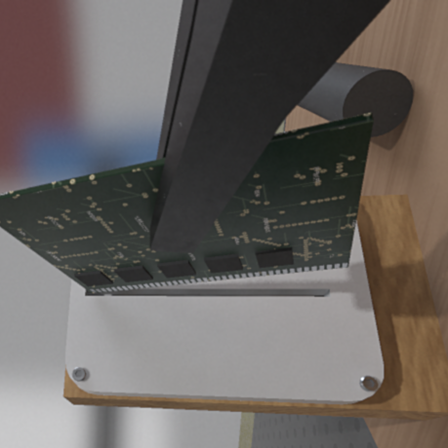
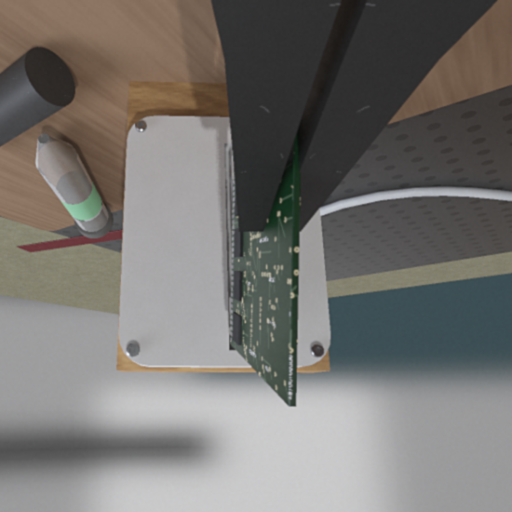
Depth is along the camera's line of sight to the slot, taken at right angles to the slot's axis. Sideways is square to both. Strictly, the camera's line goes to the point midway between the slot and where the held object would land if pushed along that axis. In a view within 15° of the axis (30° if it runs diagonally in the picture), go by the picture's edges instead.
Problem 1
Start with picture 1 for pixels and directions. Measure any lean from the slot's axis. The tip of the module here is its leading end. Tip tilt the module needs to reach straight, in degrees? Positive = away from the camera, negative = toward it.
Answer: -6°

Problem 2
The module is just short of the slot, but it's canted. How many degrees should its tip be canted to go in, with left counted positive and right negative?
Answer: +15°

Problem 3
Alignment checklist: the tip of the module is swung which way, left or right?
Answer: right

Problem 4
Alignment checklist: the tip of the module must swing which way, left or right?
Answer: left
